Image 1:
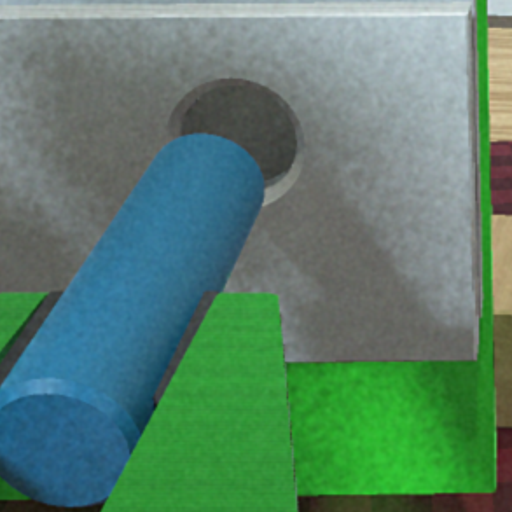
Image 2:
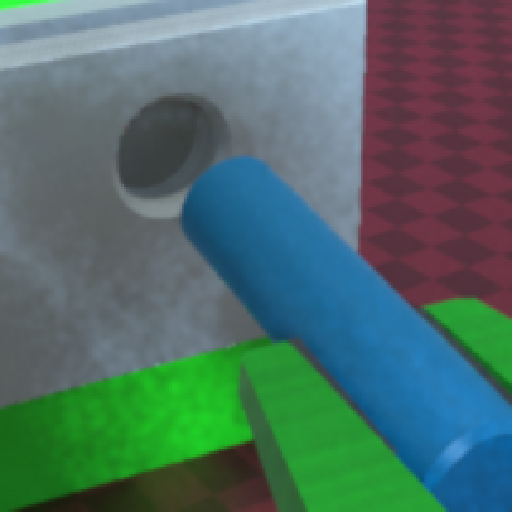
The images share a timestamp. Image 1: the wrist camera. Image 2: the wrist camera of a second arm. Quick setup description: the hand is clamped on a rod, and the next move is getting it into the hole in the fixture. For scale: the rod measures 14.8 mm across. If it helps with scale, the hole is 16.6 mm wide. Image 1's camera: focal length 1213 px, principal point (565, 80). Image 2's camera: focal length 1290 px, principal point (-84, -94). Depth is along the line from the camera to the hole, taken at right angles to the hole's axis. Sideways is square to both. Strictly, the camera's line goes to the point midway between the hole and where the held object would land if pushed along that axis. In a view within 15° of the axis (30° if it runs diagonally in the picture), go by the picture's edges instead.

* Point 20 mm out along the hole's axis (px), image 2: (248, 217)
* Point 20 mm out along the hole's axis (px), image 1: (197, 196)
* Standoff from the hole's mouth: 14 mm
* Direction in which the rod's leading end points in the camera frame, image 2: [-0.30, -0.36, 0.88]
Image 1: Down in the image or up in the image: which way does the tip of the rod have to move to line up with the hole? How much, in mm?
0 mm
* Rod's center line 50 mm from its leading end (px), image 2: (479, 477)
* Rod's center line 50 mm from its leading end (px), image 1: (62, 443)
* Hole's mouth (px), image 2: (172, 156)
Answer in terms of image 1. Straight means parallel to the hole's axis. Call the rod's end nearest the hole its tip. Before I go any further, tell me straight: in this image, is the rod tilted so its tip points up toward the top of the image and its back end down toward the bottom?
Yes
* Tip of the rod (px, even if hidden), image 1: (209, 181)
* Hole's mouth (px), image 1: (235, 145)
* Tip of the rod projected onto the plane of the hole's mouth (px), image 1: (235, 146)
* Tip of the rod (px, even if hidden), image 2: (226, 200)
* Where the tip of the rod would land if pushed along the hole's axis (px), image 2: (172, 157)
